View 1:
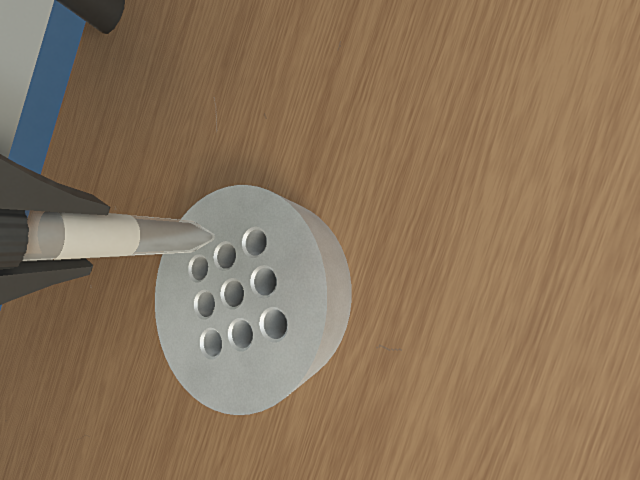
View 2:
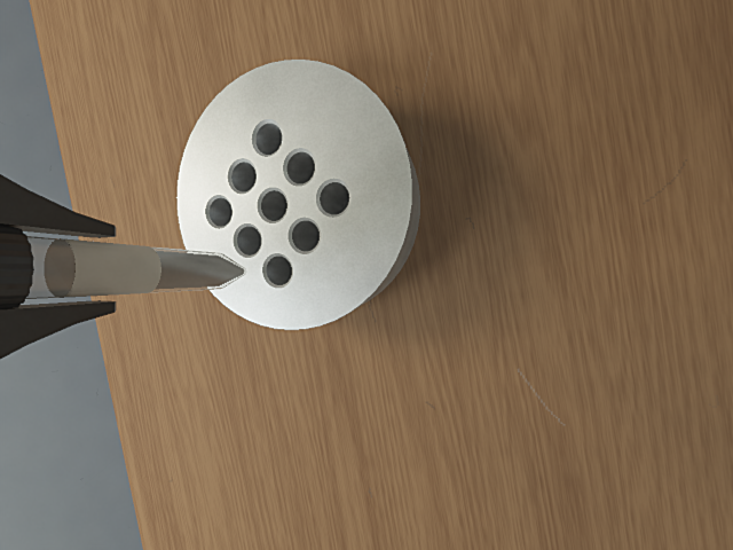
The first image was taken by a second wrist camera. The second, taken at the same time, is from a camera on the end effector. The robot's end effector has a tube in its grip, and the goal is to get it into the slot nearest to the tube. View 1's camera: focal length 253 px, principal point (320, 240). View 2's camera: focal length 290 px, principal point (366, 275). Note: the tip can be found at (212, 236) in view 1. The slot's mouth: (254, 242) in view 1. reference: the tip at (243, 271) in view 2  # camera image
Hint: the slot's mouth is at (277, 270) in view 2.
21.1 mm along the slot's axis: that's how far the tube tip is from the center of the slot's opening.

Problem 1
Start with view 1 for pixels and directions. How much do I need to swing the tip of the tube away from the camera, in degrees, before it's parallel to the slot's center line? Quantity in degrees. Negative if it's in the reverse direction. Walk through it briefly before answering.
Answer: Tip at (212, 236)
30 mm back along its center line: (120, 235)
If it were straight, that would be at (117, 221)
The difference has a component of 4.7 px closer to the camera
At about 2.2 px/mm, that's 4.7 / 2.2 = 2.1 mm
Its tail end leans asin(2.1 / 30) = 4° that way, so its tip points farther from the camera
Answer: -4
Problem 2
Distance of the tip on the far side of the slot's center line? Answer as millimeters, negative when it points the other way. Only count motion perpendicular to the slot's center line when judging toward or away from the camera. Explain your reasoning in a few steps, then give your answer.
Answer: View 1: tip at (212, 236), slot at (254, 242)
View 2: tip at (243, 271), slot at (277, 270)
Let g be the gap along the axis, d the offset away from view 1's camera, and s the offset downward in view 1
s ≈ 0.6 mm
In view 1 it looks 14.9 mm out along the axis: 0.64 g + 0.77 d = 14.9
In view 2 it looks 10.2 mm out along the axis: 0.55 g - 0.81 d + 0.2 s = 10.2
Solving: g = 21.1 mm, d = 1.9 mm
Answer: 1.9
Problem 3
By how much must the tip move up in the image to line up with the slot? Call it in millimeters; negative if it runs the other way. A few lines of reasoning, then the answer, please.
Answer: Tip at (212, 236), slot at (254, 242)
Gap along the axis ≈ 21.1 mm
Pushed straight in, it lands at (250, 243)
Its miss has a component of 1.3 px down in the image
Scale that way ≈ 2.3 px/mm
Offset = 1.3 / 2.3 = 0.6 mm
Answer: 0.6
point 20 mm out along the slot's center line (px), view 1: (218, 236)
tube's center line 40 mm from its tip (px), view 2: (80, 268)
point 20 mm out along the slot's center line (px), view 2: (242, 274)
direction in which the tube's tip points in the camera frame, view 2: [0.37, 0.00, 0.93]
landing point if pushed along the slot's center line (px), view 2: (280, 267)
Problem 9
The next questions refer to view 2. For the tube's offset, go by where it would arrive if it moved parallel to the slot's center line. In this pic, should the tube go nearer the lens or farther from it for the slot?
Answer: Farther
